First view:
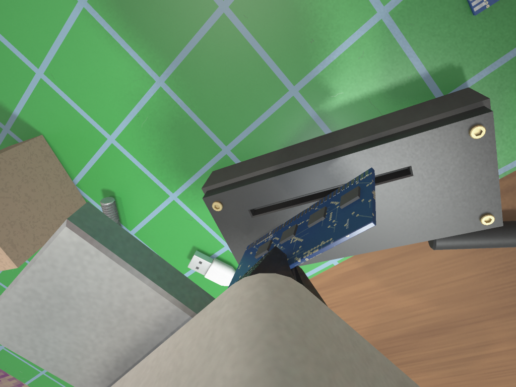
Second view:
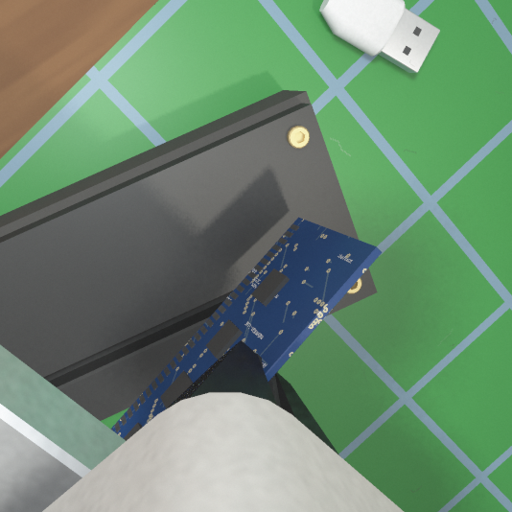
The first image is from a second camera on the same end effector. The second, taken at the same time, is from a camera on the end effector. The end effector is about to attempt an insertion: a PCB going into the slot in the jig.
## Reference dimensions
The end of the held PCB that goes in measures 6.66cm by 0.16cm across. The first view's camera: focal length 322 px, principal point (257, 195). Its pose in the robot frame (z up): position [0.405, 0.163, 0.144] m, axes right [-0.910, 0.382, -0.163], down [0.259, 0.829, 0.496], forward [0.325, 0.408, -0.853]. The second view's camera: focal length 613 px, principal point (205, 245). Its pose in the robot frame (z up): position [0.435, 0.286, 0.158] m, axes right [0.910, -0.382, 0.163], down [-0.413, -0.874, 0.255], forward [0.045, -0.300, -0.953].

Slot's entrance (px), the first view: (324, 194)
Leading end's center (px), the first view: (302, 213)
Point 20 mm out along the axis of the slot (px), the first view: (325, 220)
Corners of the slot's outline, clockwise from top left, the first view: (249, 210), (409, 167), (411, 175), (252, 216)
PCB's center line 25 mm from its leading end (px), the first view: (290, 254)
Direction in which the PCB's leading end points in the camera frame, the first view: [0.28, -0.52, 0.81]
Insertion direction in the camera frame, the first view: [0.16, -0.50, 0.85]
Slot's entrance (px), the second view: (159, 334)
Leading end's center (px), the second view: (201, 331)
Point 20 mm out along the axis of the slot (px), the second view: (168, 372)
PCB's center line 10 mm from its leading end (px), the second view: (214, 347)
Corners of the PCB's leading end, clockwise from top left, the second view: (294, 221), (299, 225), (106, 442), (101, 438)
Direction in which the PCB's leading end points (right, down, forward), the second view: [-0.28, -0.20, 0.94]
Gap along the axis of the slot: 1.0 cm
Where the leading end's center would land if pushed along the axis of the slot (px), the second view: (194, 315)
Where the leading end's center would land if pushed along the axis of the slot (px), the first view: (303, 201)
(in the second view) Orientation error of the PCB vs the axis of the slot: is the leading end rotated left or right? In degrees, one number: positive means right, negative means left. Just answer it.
-7
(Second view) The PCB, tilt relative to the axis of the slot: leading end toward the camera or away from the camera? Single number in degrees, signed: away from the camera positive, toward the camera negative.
1
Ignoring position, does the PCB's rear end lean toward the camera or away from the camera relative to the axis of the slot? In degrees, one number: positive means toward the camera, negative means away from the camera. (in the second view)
1
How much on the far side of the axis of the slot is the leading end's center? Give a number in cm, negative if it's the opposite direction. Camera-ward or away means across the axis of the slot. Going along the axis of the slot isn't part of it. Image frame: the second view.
-0.2
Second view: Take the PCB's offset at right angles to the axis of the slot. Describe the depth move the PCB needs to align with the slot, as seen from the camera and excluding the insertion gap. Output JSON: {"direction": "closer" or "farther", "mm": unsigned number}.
{"direction": "farther", "mm": 2}
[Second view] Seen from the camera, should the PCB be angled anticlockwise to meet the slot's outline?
No
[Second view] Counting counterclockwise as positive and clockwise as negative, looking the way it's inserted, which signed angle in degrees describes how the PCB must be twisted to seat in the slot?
-23°
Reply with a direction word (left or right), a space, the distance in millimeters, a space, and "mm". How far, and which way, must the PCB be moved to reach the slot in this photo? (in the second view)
left 9 mm
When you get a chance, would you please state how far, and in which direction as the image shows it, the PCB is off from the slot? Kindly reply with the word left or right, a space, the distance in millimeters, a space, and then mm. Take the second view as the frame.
right 9 mm
